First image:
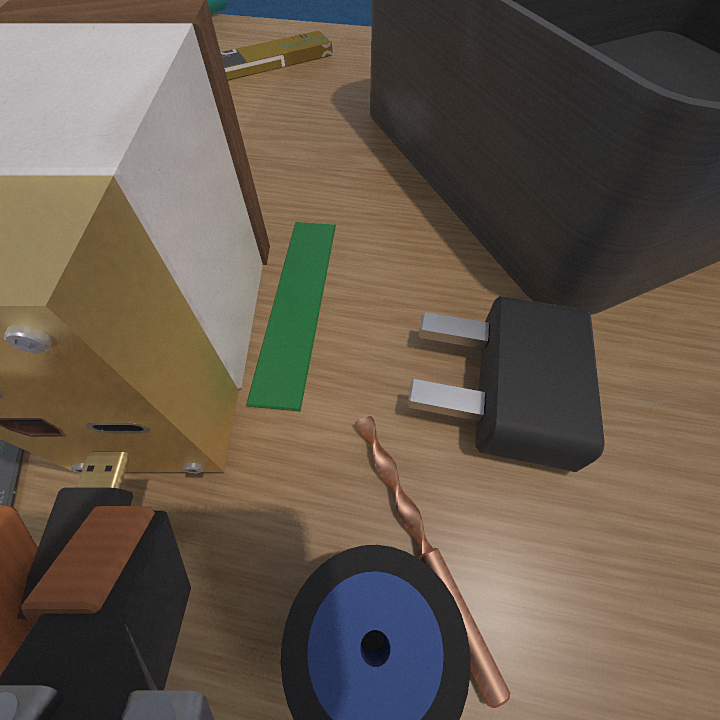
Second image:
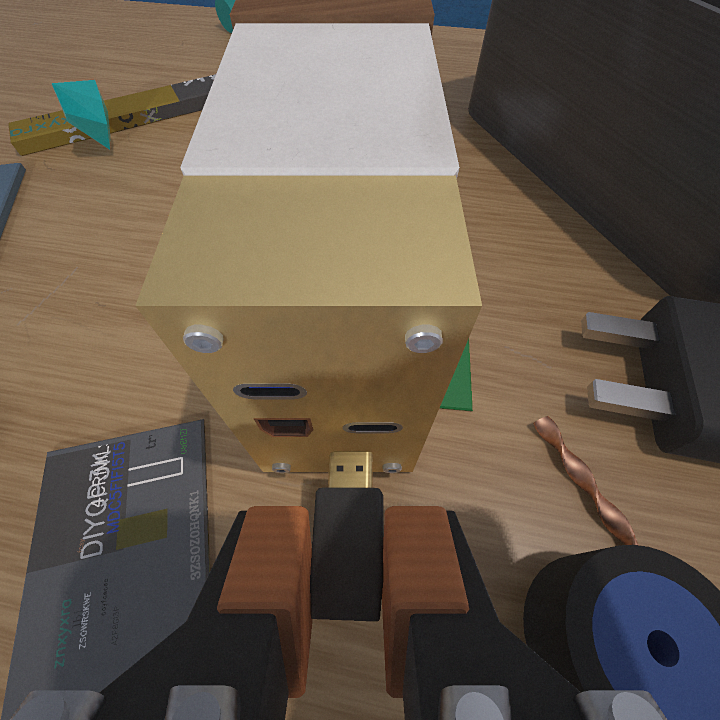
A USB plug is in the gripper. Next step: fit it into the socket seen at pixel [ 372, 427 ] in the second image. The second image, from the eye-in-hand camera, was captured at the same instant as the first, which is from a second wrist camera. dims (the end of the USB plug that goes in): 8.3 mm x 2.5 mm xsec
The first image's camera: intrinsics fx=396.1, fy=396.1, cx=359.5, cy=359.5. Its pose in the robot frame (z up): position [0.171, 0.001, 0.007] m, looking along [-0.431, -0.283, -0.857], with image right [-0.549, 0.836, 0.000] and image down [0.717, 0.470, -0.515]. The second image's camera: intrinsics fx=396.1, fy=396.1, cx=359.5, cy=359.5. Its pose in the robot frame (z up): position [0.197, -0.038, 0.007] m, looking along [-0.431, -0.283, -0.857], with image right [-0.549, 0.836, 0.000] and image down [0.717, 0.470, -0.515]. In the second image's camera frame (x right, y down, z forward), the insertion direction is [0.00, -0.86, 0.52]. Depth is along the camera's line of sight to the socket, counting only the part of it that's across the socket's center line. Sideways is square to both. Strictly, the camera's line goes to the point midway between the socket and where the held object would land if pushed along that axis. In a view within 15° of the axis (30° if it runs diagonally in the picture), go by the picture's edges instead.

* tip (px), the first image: [109, 452]
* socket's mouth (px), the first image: [118, 427]
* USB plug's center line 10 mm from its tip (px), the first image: [92, 507]
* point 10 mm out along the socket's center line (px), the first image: [99, 483]
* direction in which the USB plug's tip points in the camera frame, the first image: [0.02, -0.88, 0.47]
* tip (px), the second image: [351, 452]
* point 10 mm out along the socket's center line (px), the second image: [373, 483]
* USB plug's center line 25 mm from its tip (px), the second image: [346, 605]
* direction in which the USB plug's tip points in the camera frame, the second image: [0.02, -0.88, 0.47]
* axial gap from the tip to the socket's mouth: 3 mm
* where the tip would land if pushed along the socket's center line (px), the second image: [351, 439]
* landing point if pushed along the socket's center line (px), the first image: [114, 439]

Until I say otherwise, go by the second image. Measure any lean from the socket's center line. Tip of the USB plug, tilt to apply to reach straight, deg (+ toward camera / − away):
-3°

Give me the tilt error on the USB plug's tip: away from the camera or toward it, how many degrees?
Toward the camera, 3°

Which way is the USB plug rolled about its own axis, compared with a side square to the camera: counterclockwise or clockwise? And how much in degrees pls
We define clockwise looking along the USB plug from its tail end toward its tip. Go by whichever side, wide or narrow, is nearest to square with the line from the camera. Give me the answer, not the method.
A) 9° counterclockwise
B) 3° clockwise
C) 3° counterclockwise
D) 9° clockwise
A

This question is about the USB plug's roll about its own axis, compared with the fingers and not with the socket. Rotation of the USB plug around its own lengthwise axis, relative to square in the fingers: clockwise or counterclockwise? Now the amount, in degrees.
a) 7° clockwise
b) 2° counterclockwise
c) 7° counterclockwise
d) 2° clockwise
c

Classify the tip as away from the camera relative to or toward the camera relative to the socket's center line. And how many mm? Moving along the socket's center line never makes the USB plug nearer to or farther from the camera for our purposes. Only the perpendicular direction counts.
away, 6 mm

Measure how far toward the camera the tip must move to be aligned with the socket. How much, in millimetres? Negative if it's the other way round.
6

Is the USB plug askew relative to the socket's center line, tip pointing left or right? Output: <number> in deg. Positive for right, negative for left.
1

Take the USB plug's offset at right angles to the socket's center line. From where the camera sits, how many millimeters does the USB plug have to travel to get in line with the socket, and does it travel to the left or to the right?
4 mm, to the right

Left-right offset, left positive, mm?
4 mm

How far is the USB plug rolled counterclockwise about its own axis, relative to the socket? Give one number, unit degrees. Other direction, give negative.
7

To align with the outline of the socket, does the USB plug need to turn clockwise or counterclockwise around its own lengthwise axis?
clockwise

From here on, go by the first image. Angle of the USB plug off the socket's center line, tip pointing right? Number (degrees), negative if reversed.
-1
